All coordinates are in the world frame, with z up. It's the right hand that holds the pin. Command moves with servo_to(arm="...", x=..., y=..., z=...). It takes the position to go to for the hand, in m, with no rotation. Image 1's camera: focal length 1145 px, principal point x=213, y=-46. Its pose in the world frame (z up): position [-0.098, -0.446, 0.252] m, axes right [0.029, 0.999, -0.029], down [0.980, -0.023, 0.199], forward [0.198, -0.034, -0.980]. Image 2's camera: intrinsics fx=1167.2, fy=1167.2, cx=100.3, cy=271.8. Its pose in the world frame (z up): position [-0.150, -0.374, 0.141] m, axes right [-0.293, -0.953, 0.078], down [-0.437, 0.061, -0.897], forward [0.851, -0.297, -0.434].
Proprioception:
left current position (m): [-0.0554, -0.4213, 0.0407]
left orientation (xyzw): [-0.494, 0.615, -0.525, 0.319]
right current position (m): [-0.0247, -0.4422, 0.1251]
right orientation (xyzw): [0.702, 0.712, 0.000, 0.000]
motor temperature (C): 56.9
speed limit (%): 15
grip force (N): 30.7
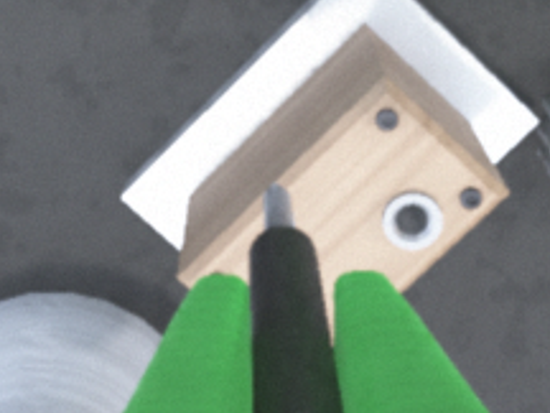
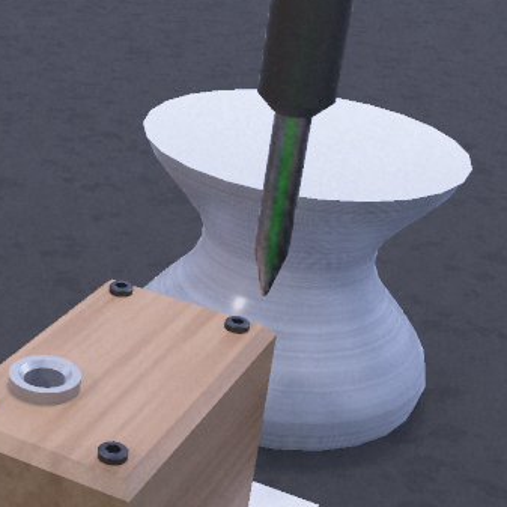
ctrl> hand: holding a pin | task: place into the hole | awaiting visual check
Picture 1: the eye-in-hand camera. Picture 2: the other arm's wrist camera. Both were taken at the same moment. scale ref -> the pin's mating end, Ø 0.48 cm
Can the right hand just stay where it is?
servo_to(arm="right", x=-0.0247, y=-0.4422, z=0.1251)
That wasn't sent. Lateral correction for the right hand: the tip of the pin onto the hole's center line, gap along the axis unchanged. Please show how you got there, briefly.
Now at [-0.0247, -0.4422, 0.1251]
Move by [0.0162, 0.0258, 0.0000]
x: -0.0247 + 0.0162 = -0.0085
y: -0.4422 + 0.0258 = -0.4164
z: 0.1251 + 0.0000 = 0.1251
=> servo_to(arm="right", x=-0.0085, y=-0.4164, z=0.1251)
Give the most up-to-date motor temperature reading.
56.9 C
